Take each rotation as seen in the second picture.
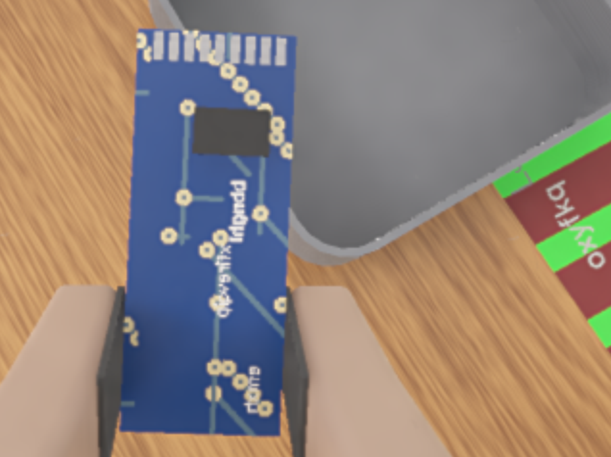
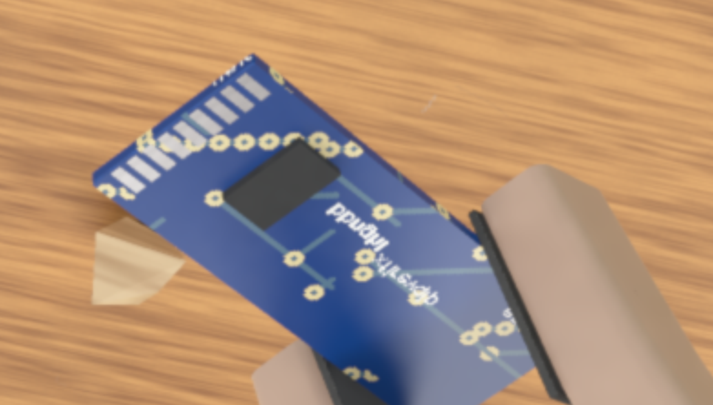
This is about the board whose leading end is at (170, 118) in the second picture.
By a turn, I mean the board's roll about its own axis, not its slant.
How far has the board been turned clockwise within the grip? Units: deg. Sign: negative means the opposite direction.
0
